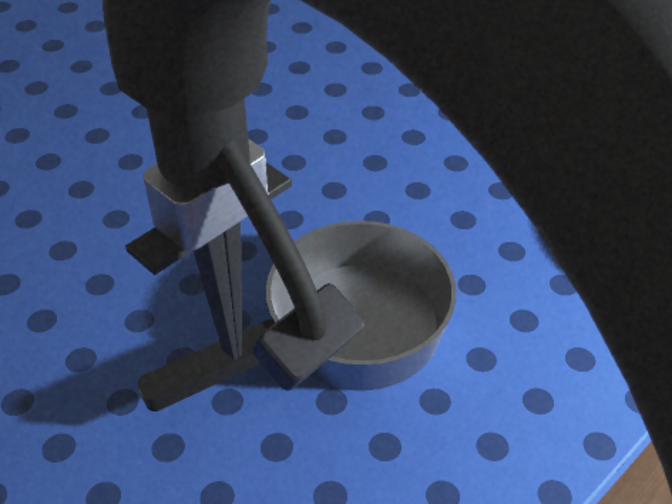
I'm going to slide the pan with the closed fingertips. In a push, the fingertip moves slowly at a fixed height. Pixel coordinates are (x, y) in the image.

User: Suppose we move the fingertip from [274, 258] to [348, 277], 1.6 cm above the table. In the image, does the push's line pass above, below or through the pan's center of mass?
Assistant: Above it

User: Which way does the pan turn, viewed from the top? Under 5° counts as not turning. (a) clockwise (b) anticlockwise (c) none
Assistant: a
